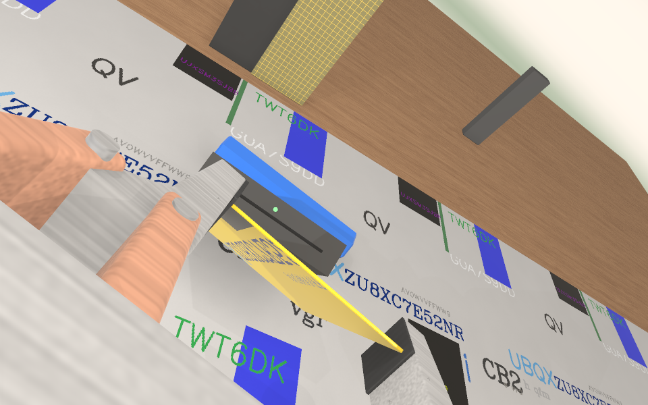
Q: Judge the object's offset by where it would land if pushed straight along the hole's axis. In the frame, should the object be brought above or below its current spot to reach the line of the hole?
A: Above
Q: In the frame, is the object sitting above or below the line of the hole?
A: Below
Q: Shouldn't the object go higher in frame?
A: Yes
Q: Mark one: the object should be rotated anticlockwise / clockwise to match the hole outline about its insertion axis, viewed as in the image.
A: anticlockwise
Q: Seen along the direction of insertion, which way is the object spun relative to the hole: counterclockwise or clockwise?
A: It's spun clockwise.
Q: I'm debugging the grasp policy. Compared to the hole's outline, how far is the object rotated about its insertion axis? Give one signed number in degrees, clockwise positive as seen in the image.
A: 6°
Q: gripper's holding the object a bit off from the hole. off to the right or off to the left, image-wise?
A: to the left
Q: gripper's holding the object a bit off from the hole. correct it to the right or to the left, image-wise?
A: to the right
